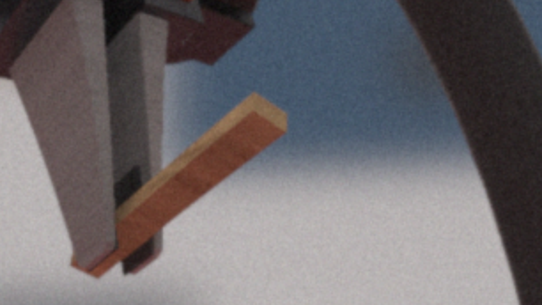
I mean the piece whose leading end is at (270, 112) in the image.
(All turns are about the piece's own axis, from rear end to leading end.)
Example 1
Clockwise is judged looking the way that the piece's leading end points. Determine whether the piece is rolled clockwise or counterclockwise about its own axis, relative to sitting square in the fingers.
Counterclockwise
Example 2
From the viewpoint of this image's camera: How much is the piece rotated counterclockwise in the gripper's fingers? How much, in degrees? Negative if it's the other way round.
-20
